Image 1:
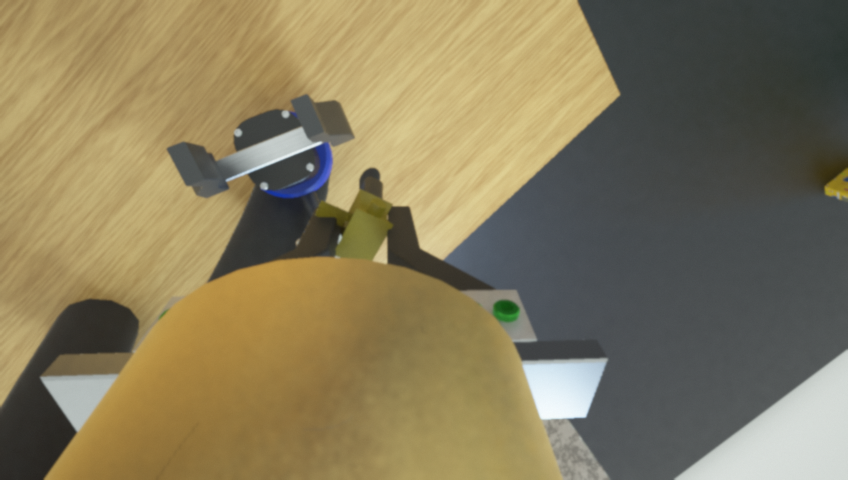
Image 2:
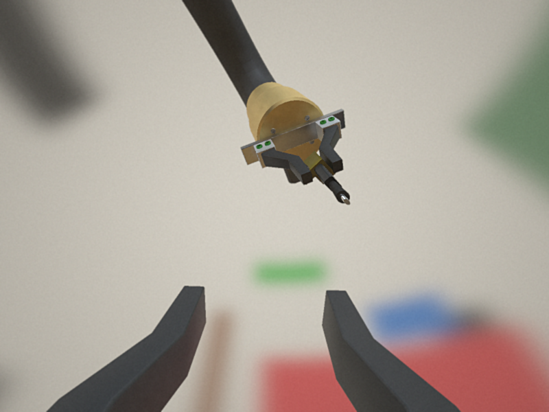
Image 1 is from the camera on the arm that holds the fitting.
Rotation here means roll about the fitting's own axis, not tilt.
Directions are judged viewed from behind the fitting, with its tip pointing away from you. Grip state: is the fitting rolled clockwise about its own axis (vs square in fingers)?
Yes

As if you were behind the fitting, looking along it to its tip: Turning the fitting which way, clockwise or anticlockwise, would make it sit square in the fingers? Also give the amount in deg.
27° anticlockwise

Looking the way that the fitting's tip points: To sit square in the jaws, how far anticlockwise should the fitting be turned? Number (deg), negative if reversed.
27
